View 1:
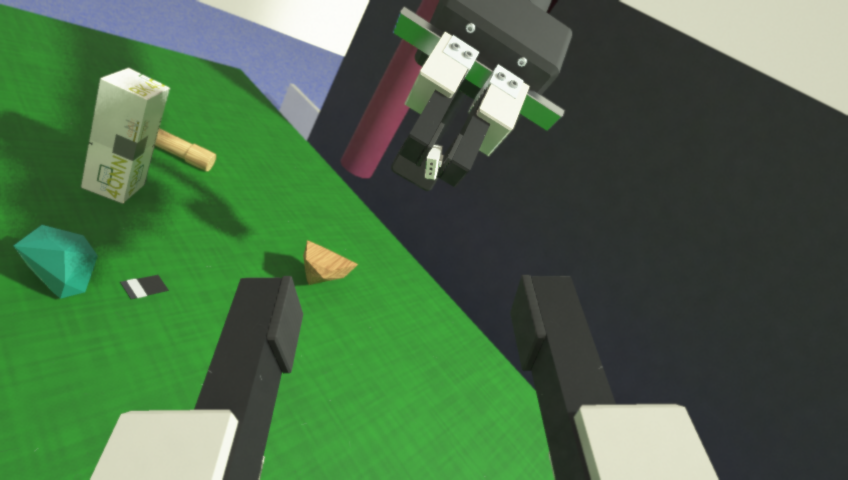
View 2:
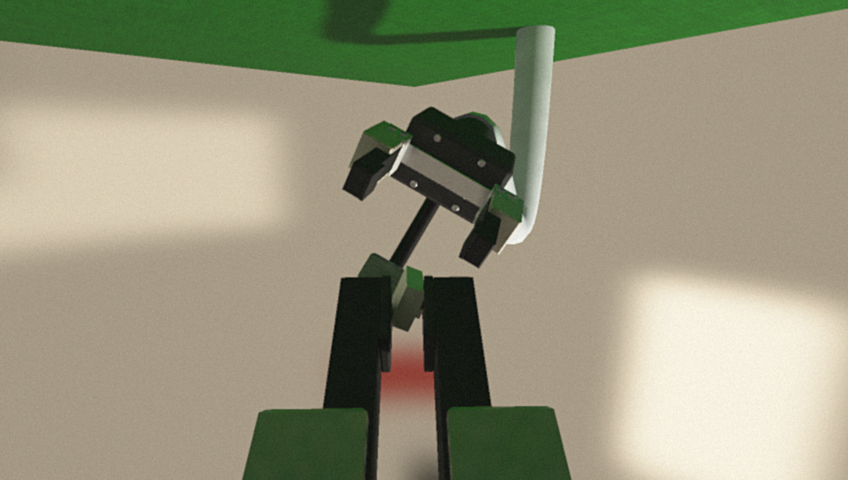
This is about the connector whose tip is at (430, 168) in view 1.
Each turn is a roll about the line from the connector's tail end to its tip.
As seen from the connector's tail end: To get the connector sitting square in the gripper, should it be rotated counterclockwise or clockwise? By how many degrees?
23° counterclockwise
